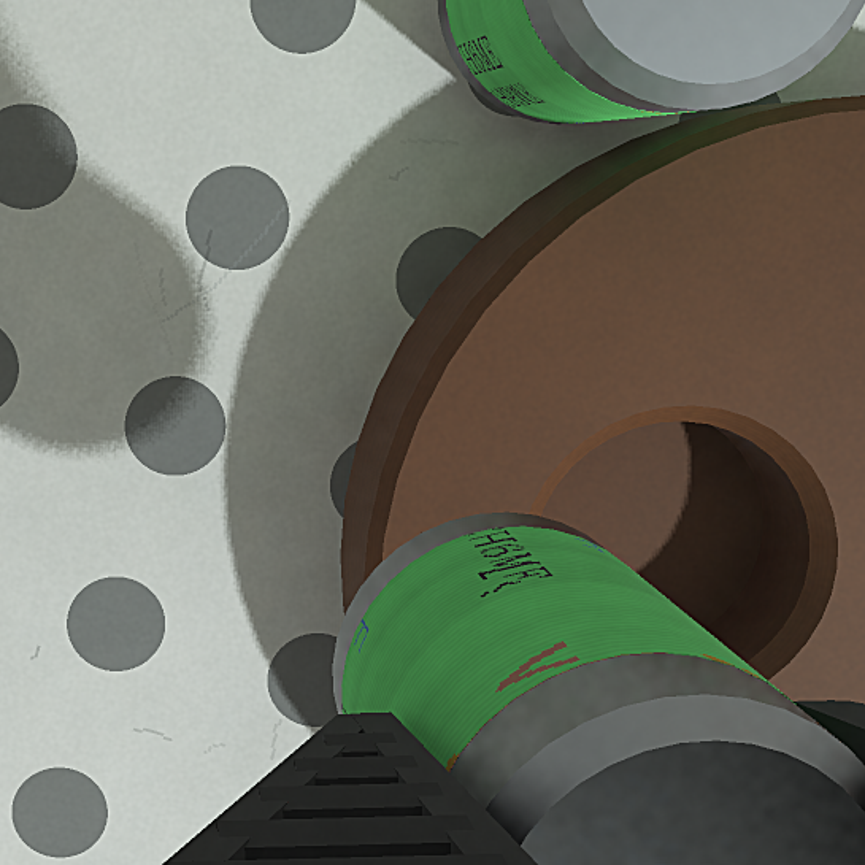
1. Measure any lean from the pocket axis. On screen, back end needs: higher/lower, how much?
Higher, 3°

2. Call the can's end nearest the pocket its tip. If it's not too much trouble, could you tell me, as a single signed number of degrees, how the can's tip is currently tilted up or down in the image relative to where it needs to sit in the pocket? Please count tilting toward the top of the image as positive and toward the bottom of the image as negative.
+3°

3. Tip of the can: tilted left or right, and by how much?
Left by 2°

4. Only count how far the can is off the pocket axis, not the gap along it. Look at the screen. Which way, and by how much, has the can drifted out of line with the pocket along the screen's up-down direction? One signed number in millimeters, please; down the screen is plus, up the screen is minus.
+2.4 mm

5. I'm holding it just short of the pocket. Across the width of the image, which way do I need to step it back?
To the right.

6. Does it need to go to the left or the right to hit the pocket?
right

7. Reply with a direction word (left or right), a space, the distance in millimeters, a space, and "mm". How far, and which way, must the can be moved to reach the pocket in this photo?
right 25.9 mm
